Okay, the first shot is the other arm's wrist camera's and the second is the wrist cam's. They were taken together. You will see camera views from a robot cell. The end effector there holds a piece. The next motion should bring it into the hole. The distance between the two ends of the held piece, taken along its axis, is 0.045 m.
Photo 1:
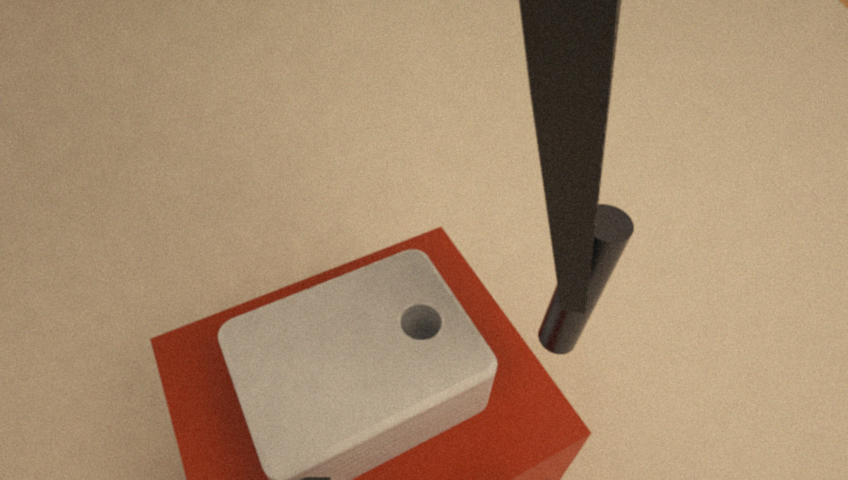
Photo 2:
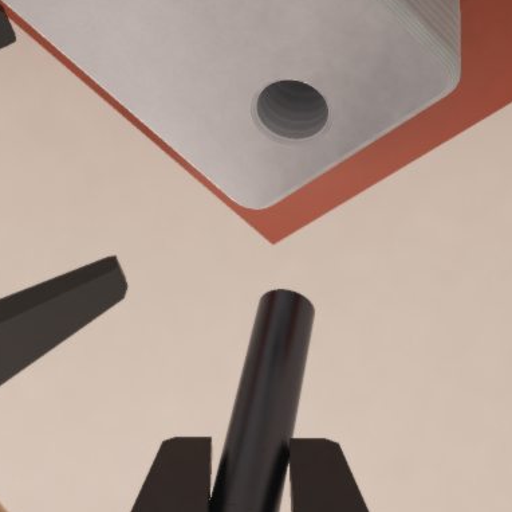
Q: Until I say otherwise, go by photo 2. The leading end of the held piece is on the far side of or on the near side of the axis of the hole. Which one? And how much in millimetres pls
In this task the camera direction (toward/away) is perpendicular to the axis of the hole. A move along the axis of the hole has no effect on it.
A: Far side, 36.1 mm
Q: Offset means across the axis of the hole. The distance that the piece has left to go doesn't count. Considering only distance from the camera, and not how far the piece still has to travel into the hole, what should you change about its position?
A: Move it closer to the camera
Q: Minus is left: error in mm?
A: 6.2 mm
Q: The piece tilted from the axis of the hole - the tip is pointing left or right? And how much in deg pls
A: Right, 1°
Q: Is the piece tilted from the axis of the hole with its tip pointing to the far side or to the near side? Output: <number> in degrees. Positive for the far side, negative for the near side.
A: -1
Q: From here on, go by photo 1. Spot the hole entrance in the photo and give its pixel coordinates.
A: x=421, y=320
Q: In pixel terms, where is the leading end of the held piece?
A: x=557, y=337
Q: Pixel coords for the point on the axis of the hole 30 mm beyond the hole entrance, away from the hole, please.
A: x=423, y=253
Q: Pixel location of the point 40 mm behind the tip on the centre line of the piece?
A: x=600, y=240
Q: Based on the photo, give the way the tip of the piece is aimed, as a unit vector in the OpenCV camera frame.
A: [-0.04, 0.62, 0.78]
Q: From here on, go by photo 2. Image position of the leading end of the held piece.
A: x=286, y=308
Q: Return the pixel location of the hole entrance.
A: x=291, y=113
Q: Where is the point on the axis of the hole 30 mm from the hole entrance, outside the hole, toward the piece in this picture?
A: x=258, y=246
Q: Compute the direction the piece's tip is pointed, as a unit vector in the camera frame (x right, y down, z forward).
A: [0.21, -0.56, 0.80]
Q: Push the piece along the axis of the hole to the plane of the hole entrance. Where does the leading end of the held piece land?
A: x=293, y=273
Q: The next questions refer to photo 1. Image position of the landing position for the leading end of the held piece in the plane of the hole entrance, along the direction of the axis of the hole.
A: x=550, y=352
